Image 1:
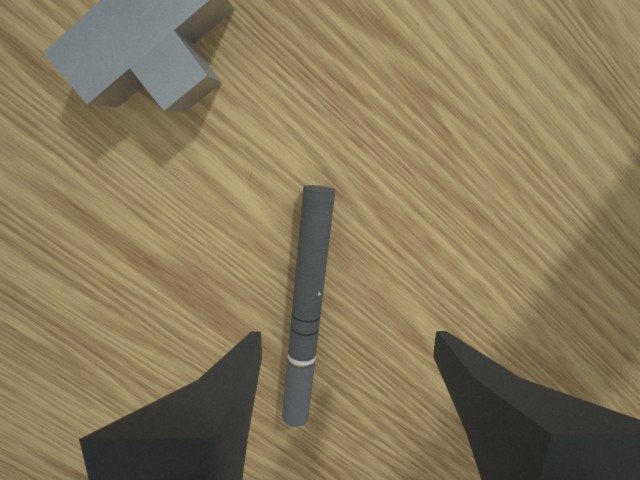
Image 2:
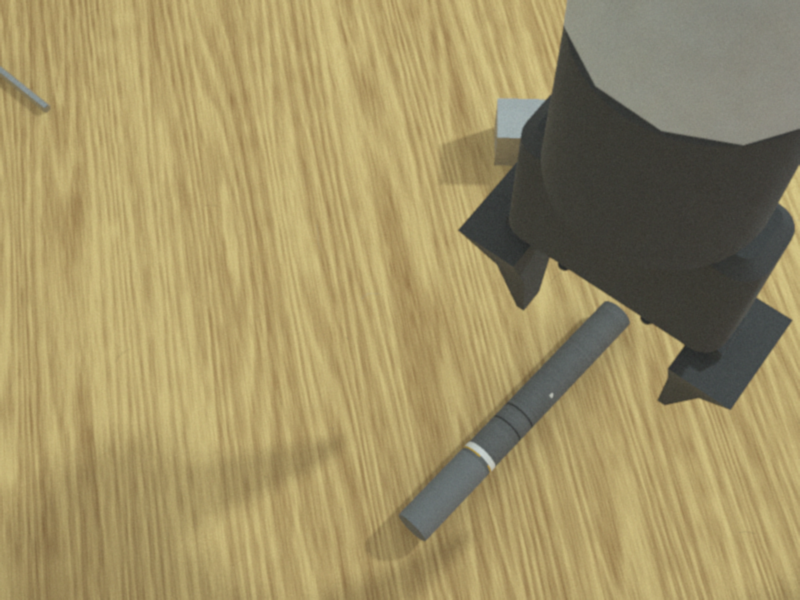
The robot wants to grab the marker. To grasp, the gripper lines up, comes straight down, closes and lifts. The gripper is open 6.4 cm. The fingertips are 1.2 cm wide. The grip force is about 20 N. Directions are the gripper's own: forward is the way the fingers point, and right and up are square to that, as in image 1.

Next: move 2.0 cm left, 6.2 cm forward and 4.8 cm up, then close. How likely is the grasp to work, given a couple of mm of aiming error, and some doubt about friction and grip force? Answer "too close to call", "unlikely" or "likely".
likely

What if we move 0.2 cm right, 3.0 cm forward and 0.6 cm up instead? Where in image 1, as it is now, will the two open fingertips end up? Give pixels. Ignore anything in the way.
[273, 293] and [417, 293]

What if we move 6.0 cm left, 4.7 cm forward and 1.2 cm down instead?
[154, 311] and [282, 311]
